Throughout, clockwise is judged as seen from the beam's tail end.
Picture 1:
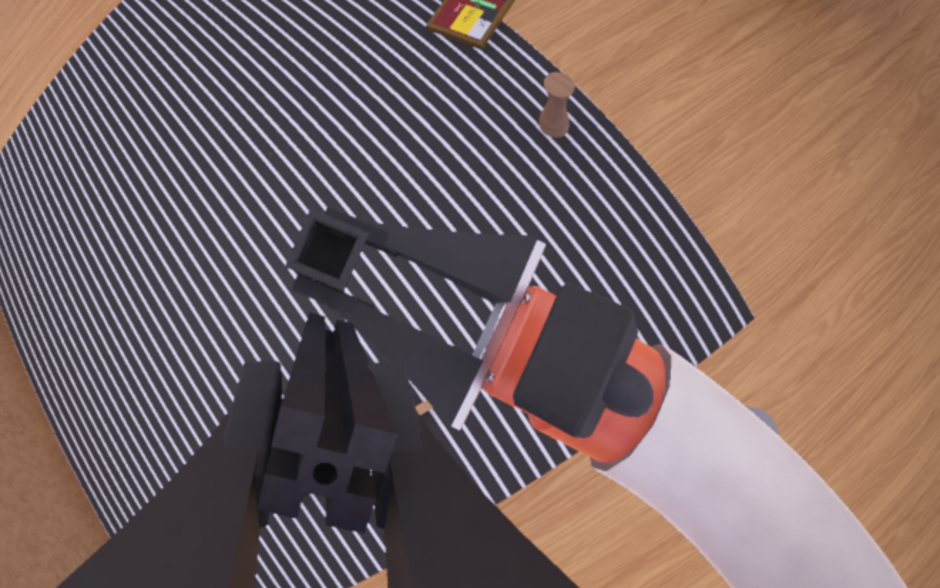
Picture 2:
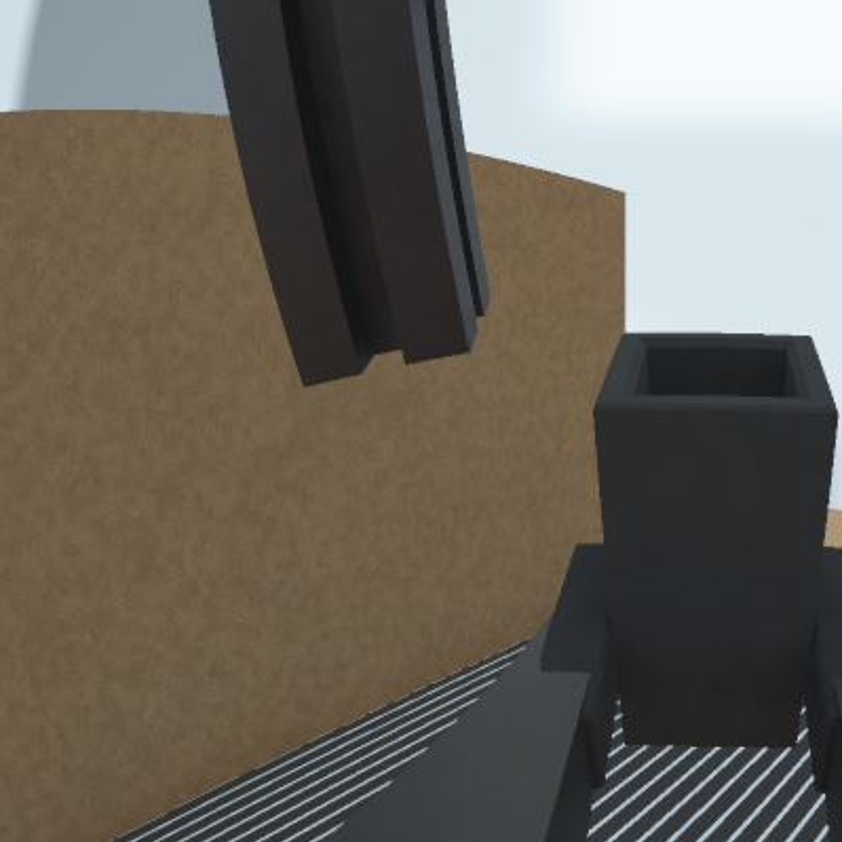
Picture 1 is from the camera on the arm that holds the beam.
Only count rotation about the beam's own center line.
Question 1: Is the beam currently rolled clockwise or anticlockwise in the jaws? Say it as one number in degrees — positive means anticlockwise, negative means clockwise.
-13.7
